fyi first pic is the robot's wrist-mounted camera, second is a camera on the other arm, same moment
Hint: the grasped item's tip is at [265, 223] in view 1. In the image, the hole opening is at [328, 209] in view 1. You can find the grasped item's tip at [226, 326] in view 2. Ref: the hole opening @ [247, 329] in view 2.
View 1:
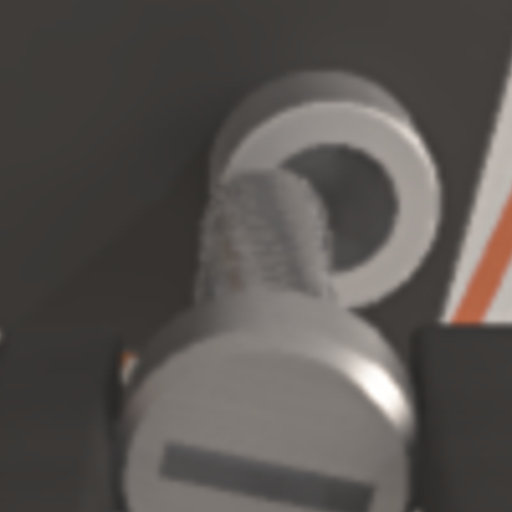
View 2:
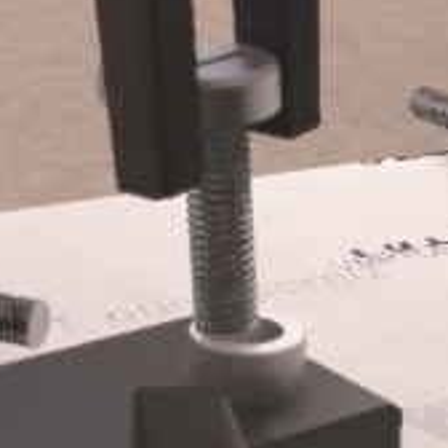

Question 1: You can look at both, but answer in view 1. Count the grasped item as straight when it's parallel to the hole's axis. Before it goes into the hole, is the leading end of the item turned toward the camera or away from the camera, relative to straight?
away
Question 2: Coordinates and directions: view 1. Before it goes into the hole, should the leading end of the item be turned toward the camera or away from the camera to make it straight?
toward
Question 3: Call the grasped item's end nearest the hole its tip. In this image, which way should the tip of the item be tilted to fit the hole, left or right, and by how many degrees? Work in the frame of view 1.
Left, 5 degrees
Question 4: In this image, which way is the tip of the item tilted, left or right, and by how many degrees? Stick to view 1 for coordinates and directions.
Right, 5 degrees
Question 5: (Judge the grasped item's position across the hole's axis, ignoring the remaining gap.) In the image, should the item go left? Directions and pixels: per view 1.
No
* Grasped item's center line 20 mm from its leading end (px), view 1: [266, 310]
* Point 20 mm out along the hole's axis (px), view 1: [358, 295]
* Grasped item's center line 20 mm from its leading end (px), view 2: [220, 223]
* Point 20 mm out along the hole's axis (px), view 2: [249, 225]
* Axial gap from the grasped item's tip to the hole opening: 3 mm
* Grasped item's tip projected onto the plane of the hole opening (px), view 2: [226, 339]
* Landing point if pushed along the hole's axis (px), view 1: [262, 213]
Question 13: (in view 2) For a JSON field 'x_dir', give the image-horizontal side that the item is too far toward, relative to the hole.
left
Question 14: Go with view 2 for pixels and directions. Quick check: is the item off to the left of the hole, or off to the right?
It's off to the left.
